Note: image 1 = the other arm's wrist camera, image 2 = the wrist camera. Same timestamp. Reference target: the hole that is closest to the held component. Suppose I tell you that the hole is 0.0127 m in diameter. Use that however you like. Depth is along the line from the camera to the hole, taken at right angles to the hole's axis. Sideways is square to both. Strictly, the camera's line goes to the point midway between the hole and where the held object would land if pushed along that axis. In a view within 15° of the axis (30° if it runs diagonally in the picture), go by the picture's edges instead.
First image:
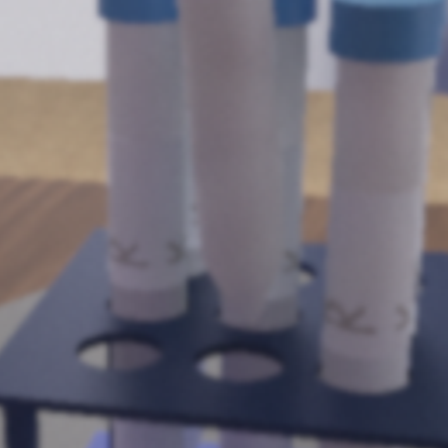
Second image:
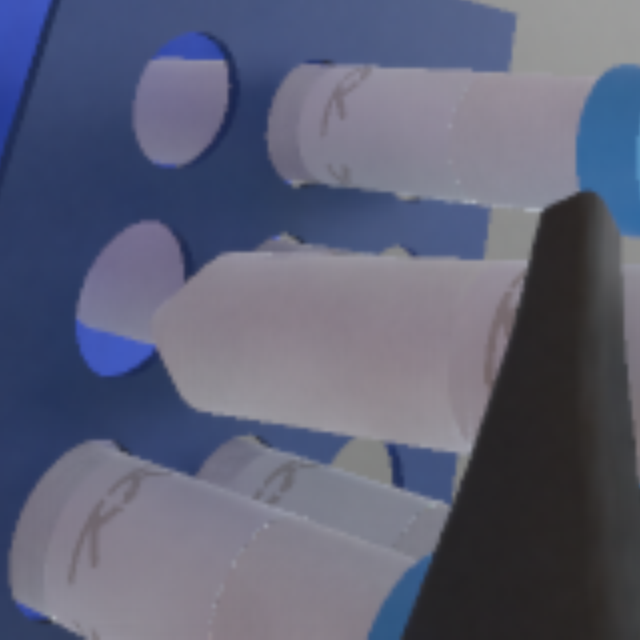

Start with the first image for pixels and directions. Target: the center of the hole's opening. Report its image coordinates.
(239, 360)
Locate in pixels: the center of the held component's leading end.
(248, 319)
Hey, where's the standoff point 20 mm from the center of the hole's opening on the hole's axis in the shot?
(242, 225)
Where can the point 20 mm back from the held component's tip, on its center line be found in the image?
(238, 183)
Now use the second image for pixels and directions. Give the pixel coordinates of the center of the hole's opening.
(137, 297)
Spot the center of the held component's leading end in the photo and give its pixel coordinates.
(163, 323)
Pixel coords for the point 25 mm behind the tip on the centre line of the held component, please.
(330, 339)
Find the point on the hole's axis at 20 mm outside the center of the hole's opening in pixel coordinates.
(267, 328)
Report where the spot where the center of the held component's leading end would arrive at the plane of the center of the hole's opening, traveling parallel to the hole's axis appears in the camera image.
(121, 313)
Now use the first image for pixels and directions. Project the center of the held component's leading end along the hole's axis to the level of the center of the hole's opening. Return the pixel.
(247, 365)
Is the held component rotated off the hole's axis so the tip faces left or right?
Right
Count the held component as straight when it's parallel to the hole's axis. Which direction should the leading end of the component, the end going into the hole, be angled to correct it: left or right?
left
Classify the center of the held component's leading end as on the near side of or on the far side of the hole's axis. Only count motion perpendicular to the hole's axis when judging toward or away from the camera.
Near side
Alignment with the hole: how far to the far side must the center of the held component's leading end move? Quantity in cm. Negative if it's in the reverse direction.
0.16
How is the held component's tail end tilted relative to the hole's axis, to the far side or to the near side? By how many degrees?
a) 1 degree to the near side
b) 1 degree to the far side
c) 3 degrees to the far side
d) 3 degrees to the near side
d
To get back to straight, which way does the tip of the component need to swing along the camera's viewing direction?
Toward the camera
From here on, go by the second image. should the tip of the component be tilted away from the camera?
no
